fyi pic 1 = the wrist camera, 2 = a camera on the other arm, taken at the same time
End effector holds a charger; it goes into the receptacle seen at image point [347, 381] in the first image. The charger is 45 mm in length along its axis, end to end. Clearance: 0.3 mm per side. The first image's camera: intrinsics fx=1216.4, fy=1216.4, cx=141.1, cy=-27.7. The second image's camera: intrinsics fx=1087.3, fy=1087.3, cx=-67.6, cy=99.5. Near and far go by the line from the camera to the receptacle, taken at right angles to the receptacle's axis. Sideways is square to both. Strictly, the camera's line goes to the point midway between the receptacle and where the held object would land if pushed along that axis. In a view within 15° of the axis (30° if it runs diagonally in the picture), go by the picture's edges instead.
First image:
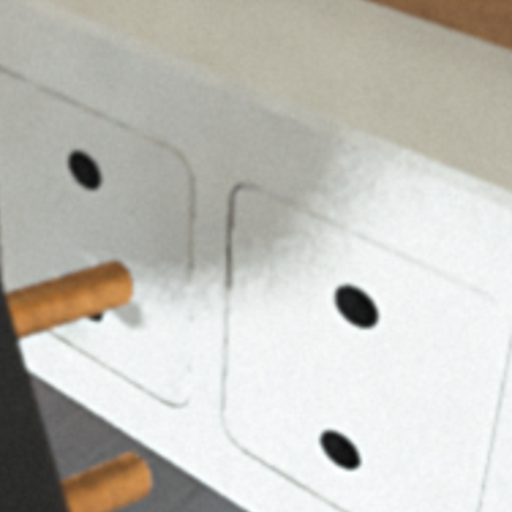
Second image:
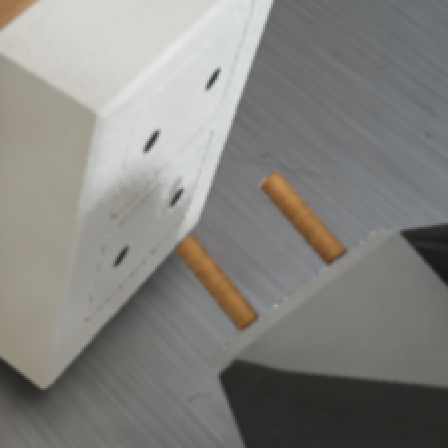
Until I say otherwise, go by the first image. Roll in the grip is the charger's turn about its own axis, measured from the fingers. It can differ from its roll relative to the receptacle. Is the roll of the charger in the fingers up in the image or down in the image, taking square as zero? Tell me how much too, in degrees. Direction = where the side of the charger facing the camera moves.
up, 21 degrees
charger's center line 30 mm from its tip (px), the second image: [344, 351]
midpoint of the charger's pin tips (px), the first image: [132, 377]
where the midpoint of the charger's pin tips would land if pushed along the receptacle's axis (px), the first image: [206, 306]
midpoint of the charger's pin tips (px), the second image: [225, 208]
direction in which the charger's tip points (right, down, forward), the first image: [0.80, -0.10, 0.60]
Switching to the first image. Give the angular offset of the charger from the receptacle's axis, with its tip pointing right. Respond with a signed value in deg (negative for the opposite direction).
19
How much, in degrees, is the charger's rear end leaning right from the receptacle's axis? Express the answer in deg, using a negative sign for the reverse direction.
-19
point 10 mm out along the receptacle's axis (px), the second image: [234, 140]
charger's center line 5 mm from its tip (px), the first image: [89, 393]
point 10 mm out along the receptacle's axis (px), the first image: [292, 447]
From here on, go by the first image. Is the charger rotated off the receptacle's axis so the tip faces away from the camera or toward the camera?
away
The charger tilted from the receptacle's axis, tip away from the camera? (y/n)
yes
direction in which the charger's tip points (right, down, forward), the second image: [-0.57, -0.76, 0.32]
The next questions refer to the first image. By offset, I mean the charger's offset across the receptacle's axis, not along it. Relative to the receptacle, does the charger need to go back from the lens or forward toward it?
Forward toward the lens, 8 mm.
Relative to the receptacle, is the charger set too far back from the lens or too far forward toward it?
Too far back from the lens, 8 mm.
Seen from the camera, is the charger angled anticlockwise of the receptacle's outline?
Yes
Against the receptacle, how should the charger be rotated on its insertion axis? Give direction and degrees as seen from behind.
Clockwise 21°
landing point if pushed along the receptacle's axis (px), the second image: [165, 171]
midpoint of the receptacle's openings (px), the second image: [183, 109]
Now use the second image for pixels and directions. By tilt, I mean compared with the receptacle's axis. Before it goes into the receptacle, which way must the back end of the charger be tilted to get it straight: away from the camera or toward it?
The back end must be tilted 5° toward the camera.
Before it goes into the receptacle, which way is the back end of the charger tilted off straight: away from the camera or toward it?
The back end is tilted 5° away from the camera.
